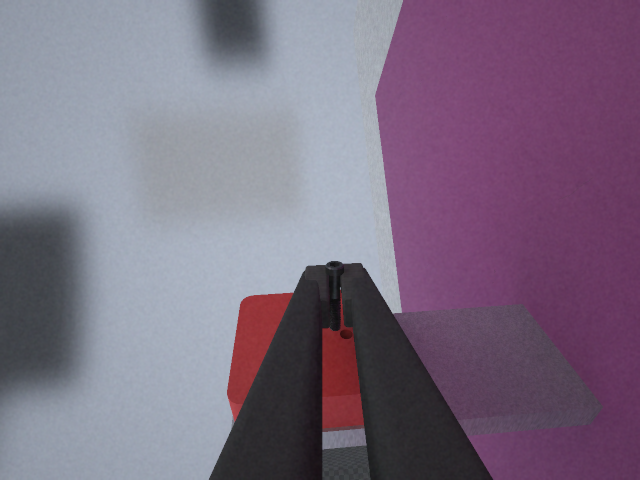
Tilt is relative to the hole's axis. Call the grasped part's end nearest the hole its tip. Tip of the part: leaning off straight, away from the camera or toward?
Toward
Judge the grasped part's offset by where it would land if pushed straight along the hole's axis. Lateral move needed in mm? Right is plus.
4 mm
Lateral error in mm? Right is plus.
-4 mm
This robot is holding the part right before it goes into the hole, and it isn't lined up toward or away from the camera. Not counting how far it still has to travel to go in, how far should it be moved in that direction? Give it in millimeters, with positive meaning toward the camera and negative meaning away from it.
+1 mm
